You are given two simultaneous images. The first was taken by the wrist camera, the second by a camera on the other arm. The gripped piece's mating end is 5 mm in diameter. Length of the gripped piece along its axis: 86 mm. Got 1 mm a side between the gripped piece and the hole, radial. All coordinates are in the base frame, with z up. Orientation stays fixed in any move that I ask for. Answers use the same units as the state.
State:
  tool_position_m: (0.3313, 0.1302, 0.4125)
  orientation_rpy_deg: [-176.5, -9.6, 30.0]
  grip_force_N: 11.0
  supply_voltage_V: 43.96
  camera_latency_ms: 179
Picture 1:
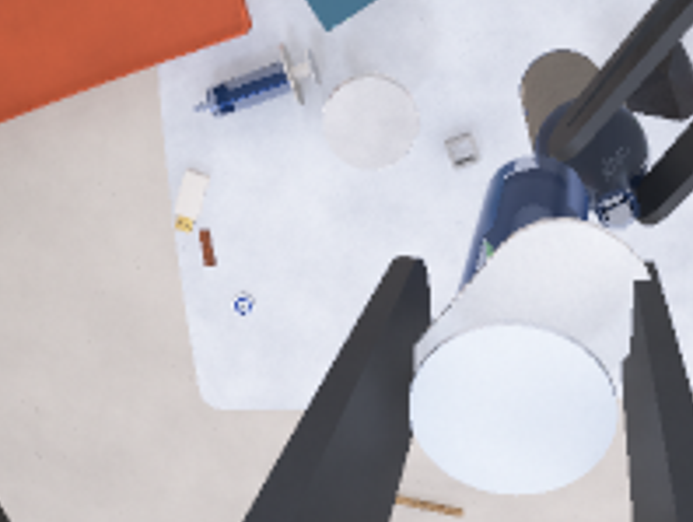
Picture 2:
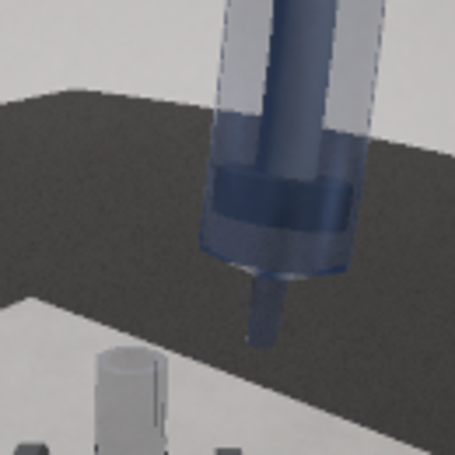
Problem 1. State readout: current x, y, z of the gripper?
(0.3313, 0.1302, 0.4125)
